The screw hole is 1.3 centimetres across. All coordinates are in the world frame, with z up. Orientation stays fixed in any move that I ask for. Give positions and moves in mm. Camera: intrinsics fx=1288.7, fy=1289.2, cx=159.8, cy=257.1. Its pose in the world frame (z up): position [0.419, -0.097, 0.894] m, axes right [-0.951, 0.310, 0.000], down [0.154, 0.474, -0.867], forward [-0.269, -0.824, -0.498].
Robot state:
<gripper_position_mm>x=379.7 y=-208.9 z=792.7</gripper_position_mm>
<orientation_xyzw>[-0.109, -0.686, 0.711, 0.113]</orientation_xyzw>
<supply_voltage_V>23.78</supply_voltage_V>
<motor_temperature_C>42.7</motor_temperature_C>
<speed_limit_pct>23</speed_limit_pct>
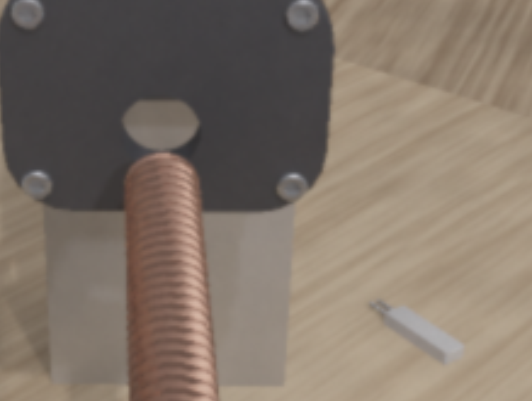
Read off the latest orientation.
[-0.109, -0.686, 0.711, 0.113]

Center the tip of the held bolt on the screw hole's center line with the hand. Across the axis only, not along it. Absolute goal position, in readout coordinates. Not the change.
x=380.1 y=-209.0 z=797.6
